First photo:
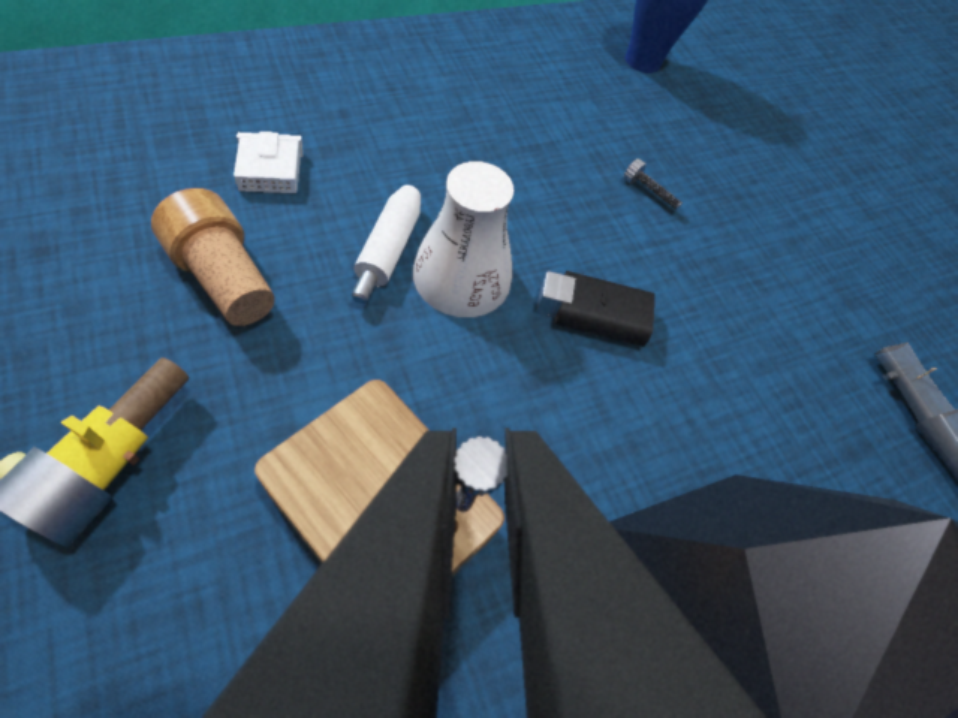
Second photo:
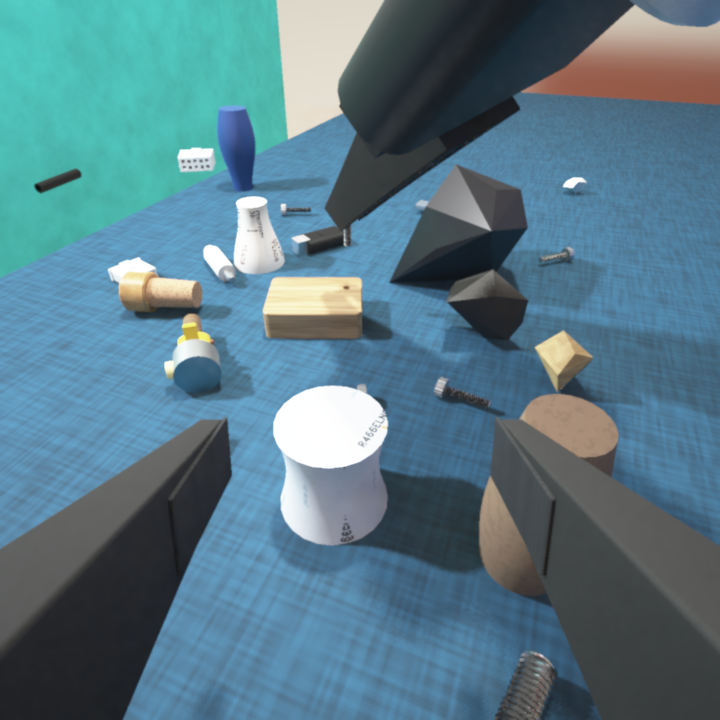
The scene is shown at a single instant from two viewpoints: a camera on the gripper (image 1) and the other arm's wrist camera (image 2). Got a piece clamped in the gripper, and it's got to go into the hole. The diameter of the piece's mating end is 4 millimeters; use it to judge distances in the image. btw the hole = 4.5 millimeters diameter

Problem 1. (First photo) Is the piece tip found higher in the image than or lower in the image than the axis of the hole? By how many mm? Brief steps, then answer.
Tip at (463, 503), hole at (450, 525)
Gap along the axis ≈ 26.7 mm
Pushed straight in, it lands at (450, 531)
Its miss has a component of 5.6 px down in the image
Scale that way ≈ 4.06 px/mm
Offset = 5.6 / 4.06 = 1.4 mm
So: lower, 1.4 mm
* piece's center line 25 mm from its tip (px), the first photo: (482, 463)
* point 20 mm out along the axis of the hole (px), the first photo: (459, 505)
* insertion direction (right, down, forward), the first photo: [-0.15, 0.48, 0.87]
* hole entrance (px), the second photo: (346, 287)
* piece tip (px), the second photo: (347, 245)
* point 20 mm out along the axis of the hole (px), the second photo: (346, 255)
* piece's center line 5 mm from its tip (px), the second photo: (347, 236)
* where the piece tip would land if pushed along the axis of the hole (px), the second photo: (348, 288)
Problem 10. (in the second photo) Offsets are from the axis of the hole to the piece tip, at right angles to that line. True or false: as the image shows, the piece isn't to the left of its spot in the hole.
True
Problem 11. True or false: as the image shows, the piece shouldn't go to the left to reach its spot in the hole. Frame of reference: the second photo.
False
